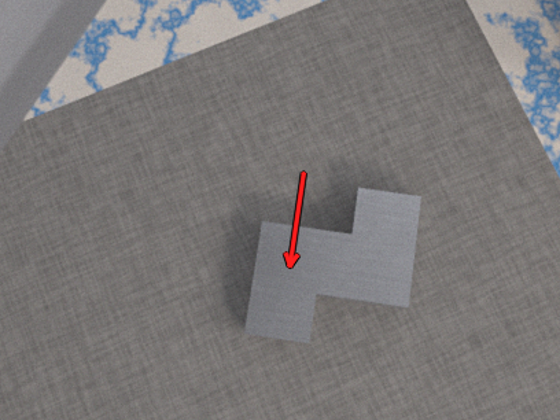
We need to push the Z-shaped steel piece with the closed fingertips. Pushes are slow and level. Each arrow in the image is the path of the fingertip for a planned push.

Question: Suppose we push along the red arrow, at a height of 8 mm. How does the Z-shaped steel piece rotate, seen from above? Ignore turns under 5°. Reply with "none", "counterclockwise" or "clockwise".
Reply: counterclockwise

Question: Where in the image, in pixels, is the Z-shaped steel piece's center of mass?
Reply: (333, 265)

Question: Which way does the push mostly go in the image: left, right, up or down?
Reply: down

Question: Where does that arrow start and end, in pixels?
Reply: From (303, 173) to (290, 265)
